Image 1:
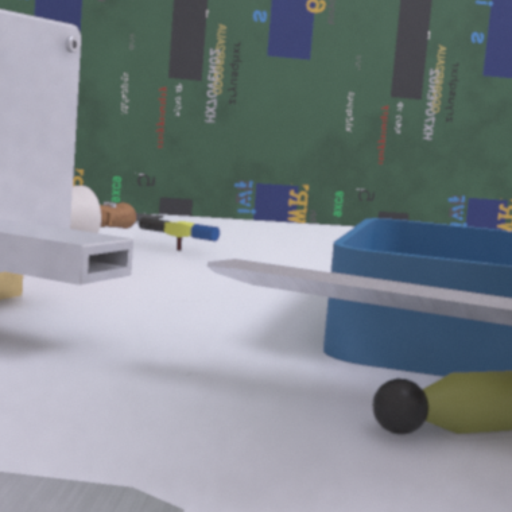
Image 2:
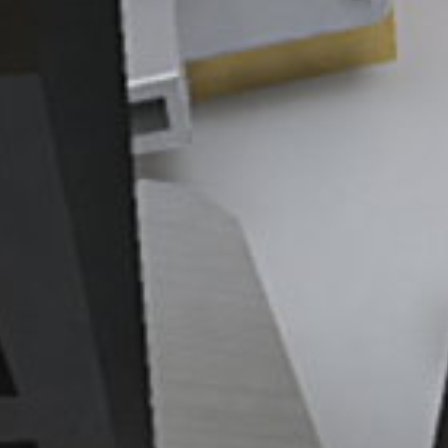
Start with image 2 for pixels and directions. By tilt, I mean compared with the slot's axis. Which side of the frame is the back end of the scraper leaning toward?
Right

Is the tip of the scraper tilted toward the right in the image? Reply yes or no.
no

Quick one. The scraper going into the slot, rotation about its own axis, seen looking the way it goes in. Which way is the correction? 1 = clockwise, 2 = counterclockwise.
2

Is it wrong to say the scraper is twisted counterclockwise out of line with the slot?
Yes

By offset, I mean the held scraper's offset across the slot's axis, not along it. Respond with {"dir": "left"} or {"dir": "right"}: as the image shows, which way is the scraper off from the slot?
{"dir": "right"}

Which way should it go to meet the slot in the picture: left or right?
Left

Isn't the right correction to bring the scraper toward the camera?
No

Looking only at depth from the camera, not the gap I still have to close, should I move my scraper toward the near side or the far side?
Toward the far side.

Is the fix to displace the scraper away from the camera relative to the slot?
Yes
